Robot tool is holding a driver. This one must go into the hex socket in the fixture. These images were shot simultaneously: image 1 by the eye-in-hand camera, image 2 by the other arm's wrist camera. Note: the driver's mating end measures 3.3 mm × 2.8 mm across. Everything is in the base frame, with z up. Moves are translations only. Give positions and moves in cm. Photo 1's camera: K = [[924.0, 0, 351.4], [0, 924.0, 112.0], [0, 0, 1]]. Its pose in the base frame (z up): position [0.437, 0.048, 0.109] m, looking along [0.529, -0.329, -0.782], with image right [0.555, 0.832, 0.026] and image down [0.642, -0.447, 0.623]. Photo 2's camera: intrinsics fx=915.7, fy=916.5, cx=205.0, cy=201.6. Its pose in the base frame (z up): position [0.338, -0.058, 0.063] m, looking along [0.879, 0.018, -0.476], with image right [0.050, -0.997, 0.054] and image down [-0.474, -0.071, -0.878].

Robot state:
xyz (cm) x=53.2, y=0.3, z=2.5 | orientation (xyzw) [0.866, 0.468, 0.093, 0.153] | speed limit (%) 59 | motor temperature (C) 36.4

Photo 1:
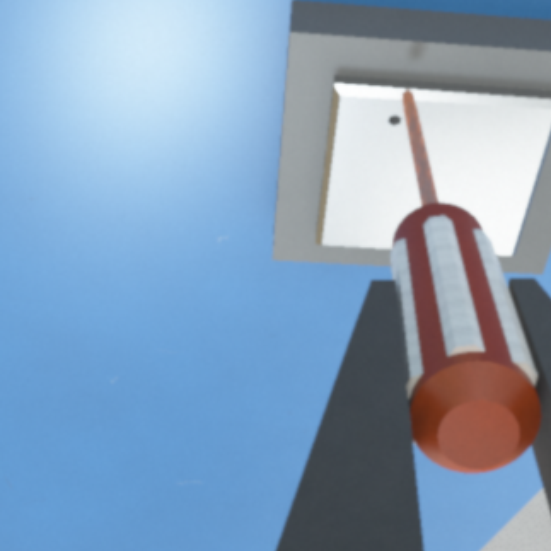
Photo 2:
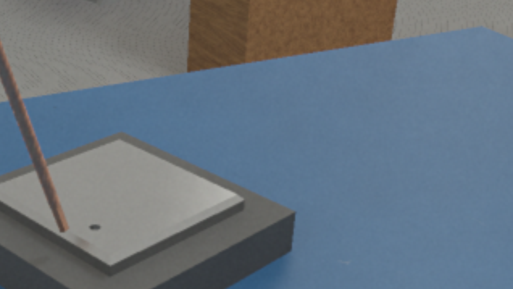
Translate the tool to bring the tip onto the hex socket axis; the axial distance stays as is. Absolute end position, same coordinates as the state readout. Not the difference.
x=53.9, y=-0.5, z=2.5
